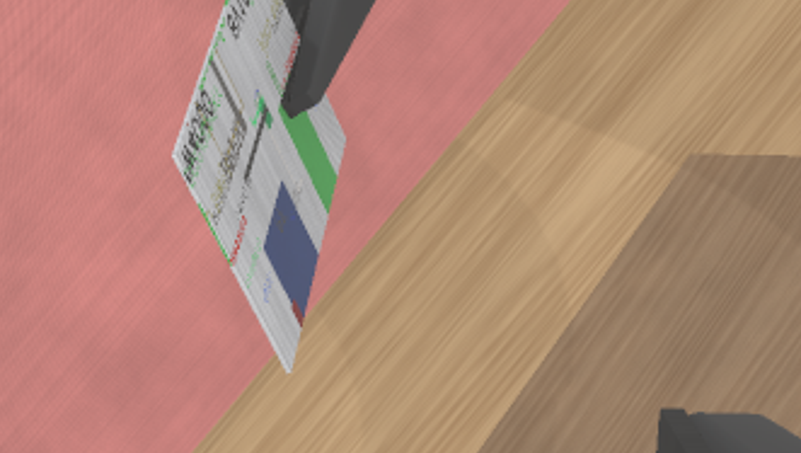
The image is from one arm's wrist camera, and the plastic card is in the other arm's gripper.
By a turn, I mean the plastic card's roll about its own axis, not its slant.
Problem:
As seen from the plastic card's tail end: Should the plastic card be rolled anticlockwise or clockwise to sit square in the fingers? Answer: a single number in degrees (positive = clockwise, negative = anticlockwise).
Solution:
9.3
